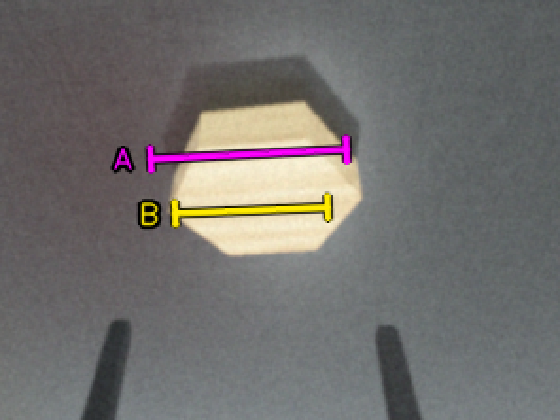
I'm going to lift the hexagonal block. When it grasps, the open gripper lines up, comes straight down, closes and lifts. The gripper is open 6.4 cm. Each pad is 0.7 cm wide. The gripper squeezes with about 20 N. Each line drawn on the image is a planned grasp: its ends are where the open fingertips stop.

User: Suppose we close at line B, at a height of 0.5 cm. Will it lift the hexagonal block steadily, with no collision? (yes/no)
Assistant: no
